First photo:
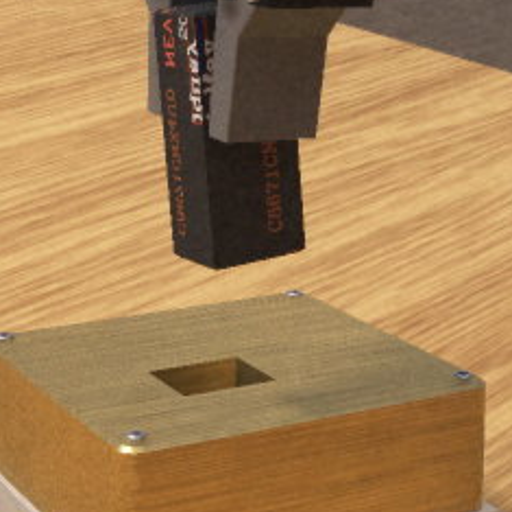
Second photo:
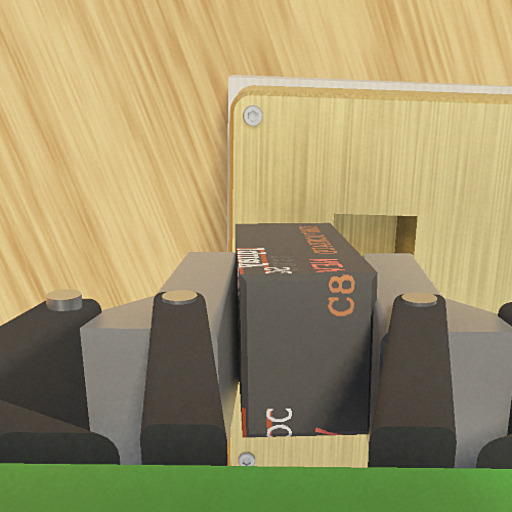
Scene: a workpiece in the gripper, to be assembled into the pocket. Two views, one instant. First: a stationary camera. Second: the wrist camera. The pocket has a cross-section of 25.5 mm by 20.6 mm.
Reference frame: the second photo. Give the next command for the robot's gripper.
Tilt the workpiece's rear end 3.0° left and 3.7° toward the bottom of the picture, pivoting on its tip. Shift the workpiece 23.0 mm right and 5.7 mm toward the bottom of the picture. Then push it straight in.
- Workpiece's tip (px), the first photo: (239,254)
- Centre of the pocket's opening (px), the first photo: (211,376)
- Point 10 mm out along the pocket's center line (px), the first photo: (211,337)
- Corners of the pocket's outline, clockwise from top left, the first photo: (147,371), (236,357), (276,380), (184,396)
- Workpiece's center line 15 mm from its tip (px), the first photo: (234,191)
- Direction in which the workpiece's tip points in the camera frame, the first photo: [0.08, 0.98, 0.17]
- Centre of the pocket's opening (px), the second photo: (372,266)
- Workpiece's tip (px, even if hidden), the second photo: (282,281)
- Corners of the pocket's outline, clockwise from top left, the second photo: (333,213), (417,216), (408,316), (328,314)
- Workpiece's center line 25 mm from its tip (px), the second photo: (291,308)
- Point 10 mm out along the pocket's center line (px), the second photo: (376,276)
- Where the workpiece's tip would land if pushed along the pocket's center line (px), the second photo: (280,243)
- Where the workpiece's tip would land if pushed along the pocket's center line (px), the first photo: (238,407)
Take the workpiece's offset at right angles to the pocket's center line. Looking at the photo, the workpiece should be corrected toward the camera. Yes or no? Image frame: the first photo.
No
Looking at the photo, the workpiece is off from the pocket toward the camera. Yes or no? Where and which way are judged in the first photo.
Yes
